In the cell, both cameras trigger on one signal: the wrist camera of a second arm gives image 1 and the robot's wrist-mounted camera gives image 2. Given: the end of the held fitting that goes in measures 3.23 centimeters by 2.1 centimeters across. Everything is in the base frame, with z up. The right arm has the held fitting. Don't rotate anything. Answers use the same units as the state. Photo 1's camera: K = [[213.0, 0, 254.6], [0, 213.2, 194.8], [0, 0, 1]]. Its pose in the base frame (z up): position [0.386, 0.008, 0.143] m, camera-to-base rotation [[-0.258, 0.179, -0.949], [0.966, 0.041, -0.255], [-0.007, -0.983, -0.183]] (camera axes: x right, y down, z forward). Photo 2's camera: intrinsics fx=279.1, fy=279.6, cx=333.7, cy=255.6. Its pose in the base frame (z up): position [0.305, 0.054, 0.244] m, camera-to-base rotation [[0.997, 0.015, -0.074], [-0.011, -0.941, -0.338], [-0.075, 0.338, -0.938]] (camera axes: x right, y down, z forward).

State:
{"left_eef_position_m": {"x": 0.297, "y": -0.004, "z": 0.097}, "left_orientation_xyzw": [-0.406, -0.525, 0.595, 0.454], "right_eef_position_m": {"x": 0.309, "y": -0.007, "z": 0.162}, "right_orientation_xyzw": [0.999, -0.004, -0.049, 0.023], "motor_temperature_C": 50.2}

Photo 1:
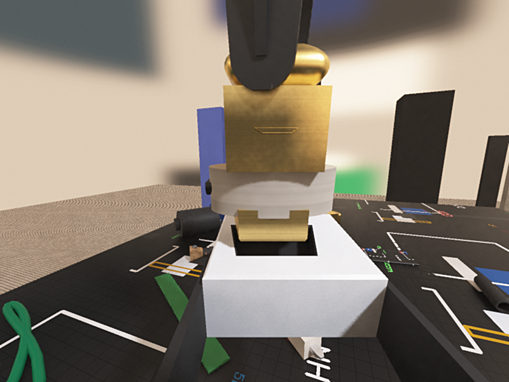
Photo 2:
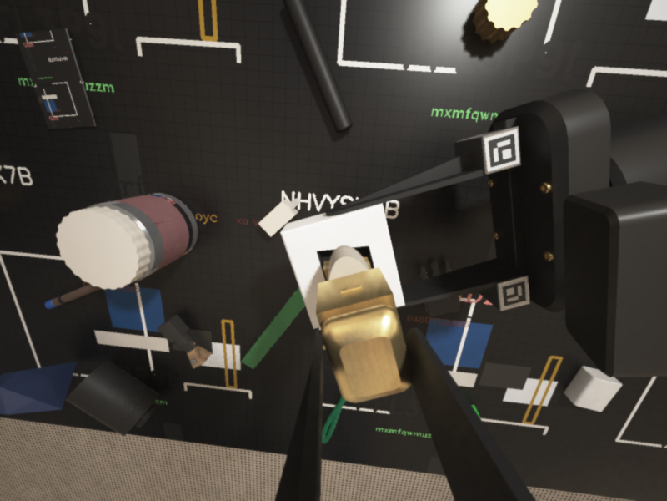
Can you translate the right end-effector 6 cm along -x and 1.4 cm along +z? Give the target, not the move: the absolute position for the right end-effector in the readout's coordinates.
{"x": 0.249, "y": -0.007, "z": 0.176}

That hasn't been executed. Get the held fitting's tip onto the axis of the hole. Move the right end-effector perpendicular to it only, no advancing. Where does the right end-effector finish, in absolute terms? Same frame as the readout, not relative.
{"x": 0.309, "y": -0.006, "z": 0.162}
